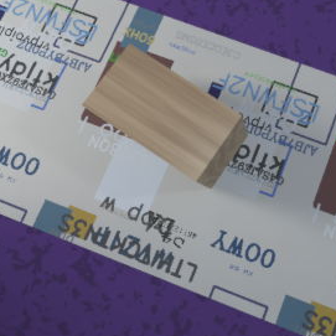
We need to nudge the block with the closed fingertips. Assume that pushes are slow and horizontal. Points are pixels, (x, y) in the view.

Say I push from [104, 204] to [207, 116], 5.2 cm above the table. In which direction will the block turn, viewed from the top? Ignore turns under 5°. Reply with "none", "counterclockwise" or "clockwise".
counterclockwise
